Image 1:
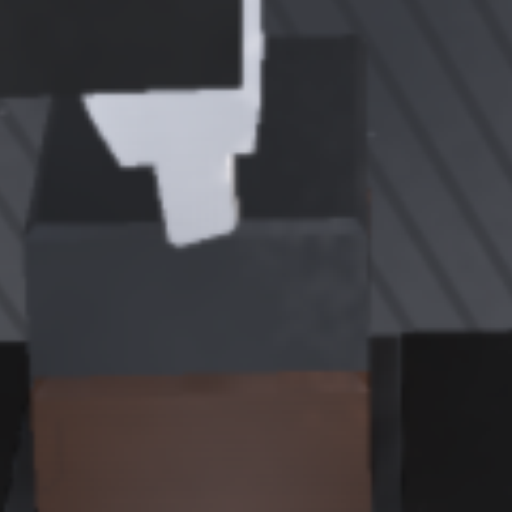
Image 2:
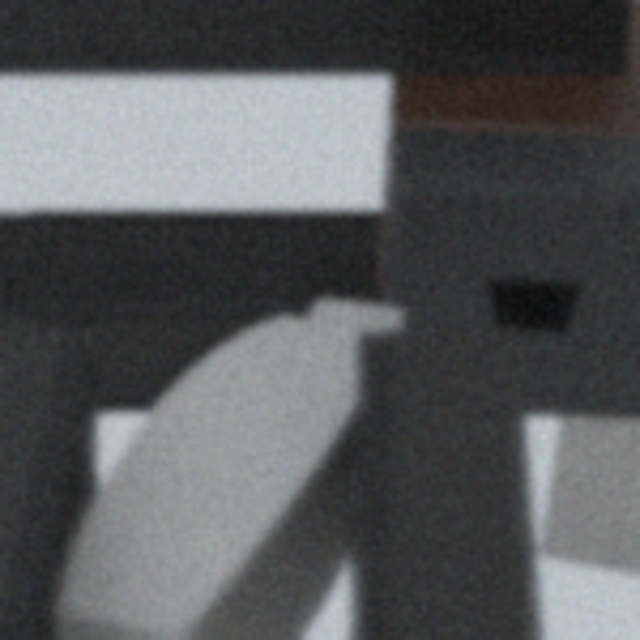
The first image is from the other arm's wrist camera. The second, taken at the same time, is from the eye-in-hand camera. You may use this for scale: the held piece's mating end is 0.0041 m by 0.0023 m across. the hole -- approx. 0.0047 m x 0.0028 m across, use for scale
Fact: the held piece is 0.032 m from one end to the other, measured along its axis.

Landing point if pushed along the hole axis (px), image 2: (366, 309)
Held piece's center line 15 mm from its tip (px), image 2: (264, 469)

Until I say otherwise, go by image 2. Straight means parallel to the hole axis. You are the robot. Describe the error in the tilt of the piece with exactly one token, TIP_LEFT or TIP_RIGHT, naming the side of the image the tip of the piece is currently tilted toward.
TIP_RIGHT
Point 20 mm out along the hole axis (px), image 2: (555, 552)
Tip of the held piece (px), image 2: (365, 324)
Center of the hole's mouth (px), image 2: (533, 306)
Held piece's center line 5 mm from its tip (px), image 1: (187, 106)
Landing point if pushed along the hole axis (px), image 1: (206, 241)

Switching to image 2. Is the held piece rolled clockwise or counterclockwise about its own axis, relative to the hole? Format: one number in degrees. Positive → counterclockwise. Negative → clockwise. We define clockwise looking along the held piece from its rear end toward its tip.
+2

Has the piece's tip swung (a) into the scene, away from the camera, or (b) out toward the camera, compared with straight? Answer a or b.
a

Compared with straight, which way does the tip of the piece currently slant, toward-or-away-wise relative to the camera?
Away from the camera

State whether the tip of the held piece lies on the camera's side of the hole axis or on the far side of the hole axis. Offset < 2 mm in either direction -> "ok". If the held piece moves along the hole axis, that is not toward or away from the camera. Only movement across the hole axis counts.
ok
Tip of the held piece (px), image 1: (204, 207)
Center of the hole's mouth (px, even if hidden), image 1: (204, 124)

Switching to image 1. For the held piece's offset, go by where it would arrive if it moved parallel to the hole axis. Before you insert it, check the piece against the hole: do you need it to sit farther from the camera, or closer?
Farther

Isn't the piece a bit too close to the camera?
Yes
